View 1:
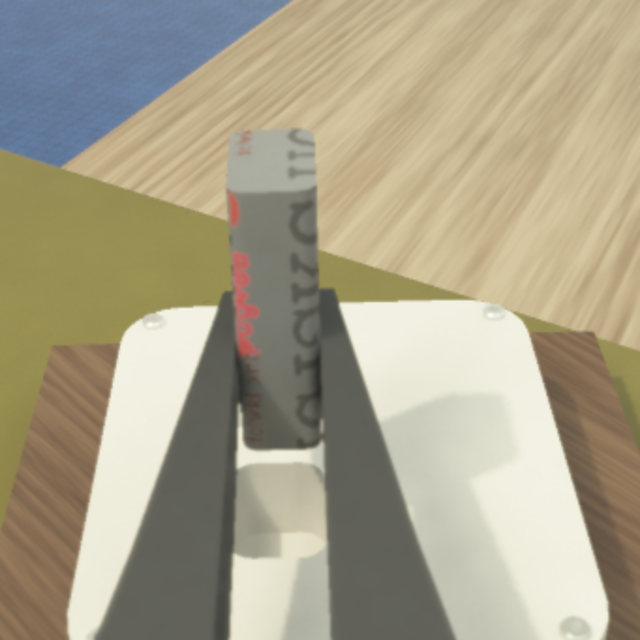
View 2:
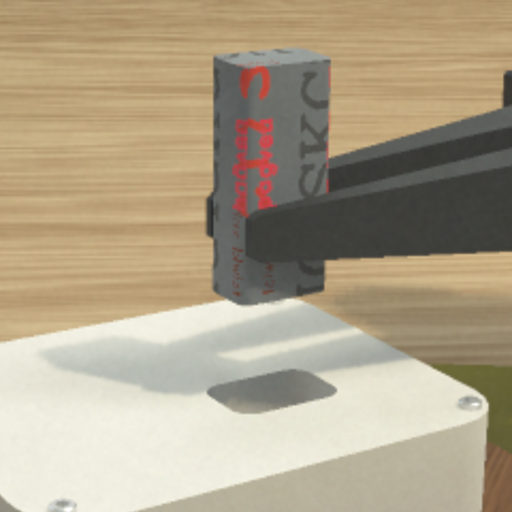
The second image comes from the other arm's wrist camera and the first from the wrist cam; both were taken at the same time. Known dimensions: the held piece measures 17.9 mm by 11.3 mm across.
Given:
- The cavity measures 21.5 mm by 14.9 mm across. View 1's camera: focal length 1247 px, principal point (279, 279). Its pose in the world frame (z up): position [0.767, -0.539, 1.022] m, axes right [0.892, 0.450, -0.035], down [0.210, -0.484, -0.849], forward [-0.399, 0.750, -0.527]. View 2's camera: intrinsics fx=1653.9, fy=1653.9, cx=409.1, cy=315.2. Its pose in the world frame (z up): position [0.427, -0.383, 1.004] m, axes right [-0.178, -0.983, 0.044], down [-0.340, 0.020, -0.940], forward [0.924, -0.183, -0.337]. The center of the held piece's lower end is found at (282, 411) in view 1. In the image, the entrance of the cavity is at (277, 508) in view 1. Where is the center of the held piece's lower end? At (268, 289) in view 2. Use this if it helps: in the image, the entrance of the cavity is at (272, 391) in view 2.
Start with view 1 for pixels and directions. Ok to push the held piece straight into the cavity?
Not yet. Move the held piece 1 mm to the left. Then guide it straight in.
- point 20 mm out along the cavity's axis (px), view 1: (272, 404)
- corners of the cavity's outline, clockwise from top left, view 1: (231, 463), (323, 461), (327, 557), (225, 559)
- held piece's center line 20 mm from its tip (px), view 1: (277, 295)
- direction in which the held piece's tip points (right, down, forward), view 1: [0.04, 0.85, 0.53]
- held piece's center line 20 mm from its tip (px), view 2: (270, 178)
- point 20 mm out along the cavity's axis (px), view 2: (274, 284)
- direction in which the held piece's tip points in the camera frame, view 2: [-0.04, 0.94, 0.34]
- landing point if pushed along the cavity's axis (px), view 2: (267, 388)
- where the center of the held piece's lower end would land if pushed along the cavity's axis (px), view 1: (286, 507)
